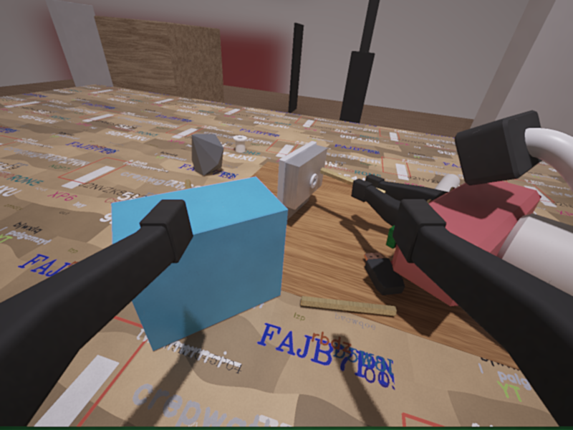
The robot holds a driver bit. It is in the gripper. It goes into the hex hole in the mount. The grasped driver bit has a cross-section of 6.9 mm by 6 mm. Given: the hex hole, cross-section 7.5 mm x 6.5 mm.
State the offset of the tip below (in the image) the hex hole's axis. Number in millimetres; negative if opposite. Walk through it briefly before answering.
Tip at [321, 170], hex hole at [314, 181]
Gap along the axis ≈ 0.5 mm
Pushed straight in, it lands at [321, 170]
Its miss has a component of 12.5 px toward the top of the picture
Scale that way ≈ 1.04 px/mm
Offset = 12.5 / 1.04 = 12.0 mm
Answer: -12.0
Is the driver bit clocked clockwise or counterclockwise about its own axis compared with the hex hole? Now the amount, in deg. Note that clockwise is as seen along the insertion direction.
Can't tell exactly from this view: probably between 21° clockwise and 44° counterclockwise. I'd look again from closer, or from another side.
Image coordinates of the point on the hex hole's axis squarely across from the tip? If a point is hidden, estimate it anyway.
[315, 181]
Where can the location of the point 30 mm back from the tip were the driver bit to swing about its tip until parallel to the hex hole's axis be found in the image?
[350, 179]
